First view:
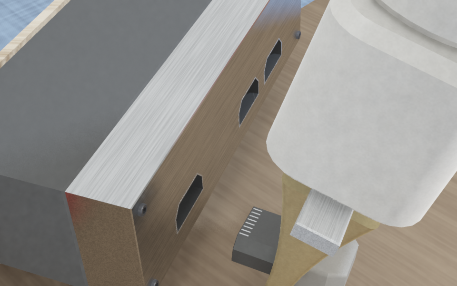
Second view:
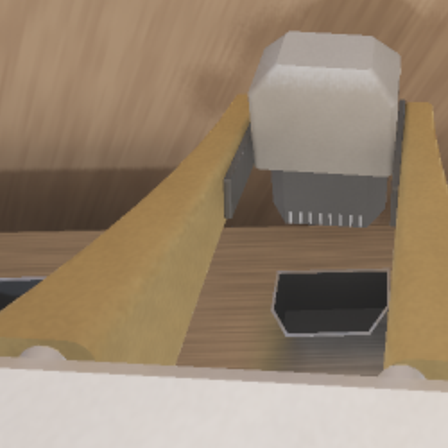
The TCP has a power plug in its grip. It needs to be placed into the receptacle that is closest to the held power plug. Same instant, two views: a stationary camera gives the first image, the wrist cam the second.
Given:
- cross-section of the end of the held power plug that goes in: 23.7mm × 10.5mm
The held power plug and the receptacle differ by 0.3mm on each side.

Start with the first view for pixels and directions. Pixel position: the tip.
(244, 229)
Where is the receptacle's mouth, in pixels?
(189, 199)
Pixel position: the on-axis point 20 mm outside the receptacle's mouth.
(238, 212)
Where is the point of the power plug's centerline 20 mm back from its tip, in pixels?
(294, 247)
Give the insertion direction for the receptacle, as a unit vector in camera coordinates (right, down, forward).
[-0.93, -0.21, 0.30]
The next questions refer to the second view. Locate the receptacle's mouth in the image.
(330, 301)
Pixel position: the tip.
(330, 201)
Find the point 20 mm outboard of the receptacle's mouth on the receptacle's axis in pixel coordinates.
(326, 252)
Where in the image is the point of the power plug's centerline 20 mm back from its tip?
(328, 134)
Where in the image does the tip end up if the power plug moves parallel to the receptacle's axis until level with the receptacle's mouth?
(334, 255)
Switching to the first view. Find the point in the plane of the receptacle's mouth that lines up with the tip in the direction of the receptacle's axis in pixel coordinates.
(191, 216)
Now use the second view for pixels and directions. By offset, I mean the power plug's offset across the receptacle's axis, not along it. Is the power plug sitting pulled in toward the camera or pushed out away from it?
Pushed out away from the camera, 8.9 mm.
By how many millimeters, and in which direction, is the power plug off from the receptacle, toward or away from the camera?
8.9 mm away from the camera
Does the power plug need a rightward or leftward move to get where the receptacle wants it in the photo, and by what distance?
Leftward, 1.6 mm
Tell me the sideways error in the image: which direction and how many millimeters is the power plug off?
Right, 1.6 mm
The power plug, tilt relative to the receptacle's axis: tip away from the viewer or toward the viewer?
Toward
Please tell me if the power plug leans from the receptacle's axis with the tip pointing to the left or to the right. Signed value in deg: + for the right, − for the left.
-2
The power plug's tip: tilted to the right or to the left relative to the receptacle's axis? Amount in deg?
2° left
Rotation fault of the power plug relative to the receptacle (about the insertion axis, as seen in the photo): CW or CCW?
CW
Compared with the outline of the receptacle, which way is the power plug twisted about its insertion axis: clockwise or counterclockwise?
It's twisted clockwise.
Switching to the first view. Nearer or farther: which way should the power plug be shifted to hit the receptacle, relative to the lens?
Nearer
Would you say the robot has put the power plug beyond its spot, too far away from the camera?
Yes
